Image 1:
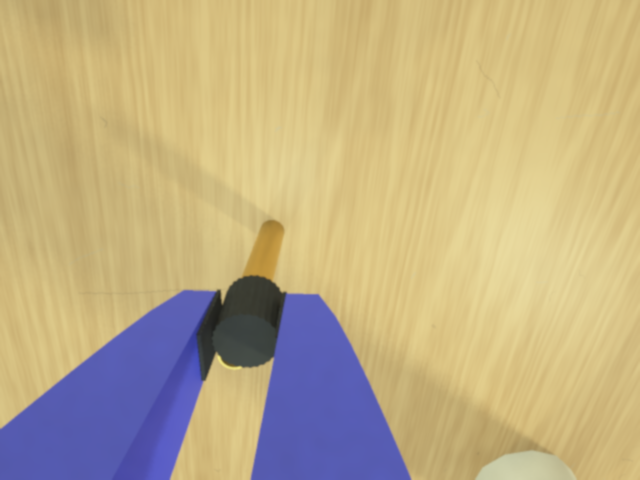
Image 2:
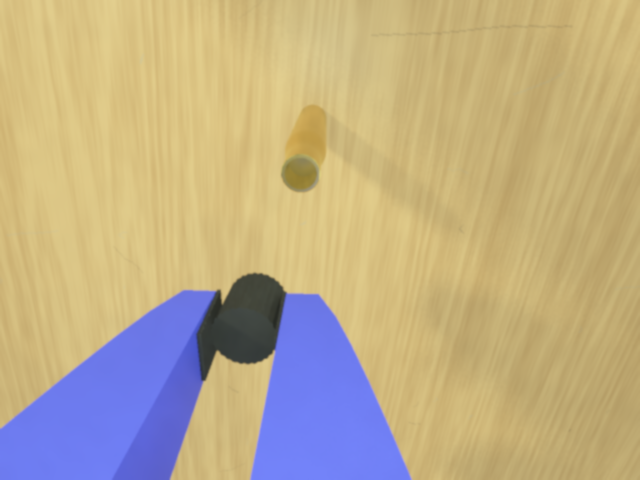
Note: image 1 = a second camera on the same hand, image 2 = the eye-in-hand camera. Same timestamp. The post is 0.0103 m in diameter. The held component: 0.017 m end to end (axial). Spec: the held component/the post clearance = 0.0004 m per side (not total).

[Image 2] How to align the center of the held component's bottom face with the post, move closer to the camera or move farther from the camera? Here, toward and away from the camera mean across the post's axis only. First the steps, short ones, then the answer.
Image 2: leading end at [258, 298], post at [300, 173]
Image 1: leading end at [254, 300], post at [233, 357]
Let g be the gap along the axis, d the offset away from image 2's camera, and s the offset to the right in image 2
s ≈ -2.5 mm
In image 2 it looks 33.5 mm out along the axis: 0.26 g + 0.96 d + 0.04 s = 33.5
In image 1 it looks -14.9 mm out along the axis: 0.66 g - 0.75 d + 0.04 s = -14.9
Solving: g = 13.3 mm, d = 31.4 mm
So: closer
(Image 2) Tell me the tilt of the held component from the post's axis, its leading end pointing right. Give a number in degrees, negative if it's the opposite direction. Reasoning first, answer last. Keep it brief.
Leading end at [258, 298]
10 mm back along its center line: [250, 320]
If it were straight, that would be at [251, 321]
The difference has a component of 1.9 px left
At about 4.26 px/mm, that's 1.9 / 4.26 = 0.4 mm
Its back end leans asin(0.4 / 10) = 2° that way, so its leading end points right
So: 2
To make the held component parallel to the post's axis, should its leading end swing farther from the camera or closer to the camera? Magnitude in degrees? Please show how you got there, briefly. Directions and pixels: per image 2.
If it were straight, the held component would be seen about 33° from end-on
It's seen about 32° from end-on
Its back end leans 33 - 32 = 1° closer to the camera, so its leading end points farther from the camera
So: closer, 1 deg
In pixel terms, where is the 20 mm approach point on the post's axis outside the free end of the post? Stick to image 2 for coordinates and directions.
[295, 197]
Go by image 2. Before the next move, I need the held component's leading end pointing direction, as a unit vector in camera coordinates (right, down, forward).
[0.05, -0.38, 0.92]
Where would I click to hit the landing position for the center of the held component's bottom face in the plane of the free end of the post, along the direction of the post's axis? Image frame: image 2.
[265, 274]
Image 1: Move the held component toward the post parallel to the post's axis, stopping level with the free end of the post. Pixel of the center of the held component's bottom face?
[262, 275]
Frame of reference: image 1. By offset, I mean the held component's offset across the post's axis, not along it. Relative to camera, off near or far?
Near
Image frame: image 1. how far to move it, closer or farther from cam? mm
farther, 31.3 mm
